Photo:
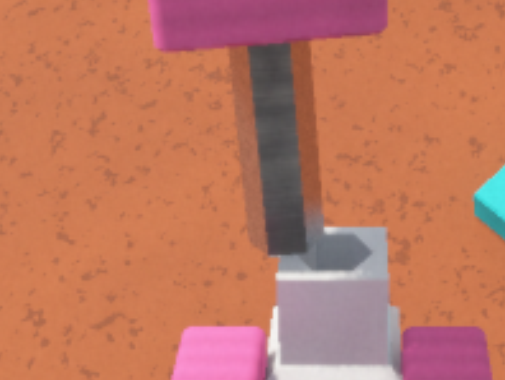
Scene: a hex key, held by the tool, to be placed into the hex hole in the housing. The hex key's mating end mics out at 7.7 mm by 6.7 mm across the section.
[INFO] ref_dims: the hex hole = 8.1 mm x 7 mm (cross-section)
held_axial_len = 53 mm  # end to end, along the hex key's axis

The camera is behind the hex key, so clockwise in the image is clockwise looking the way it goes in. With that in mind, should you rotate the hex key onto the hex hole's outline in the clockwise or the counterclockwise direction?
Rotate it in the clockwise direction.
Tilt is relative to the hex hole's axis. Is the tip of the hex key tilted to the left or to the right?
The tip is tilted to the right.
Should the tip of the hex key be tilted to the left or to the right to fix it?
The tip should be tilted to the left.
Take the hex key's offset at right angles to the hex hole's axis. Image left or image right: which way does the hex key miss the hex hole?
Image left
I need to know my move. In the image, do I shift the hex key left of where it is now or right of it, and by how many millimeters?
Right of it, 5 mm
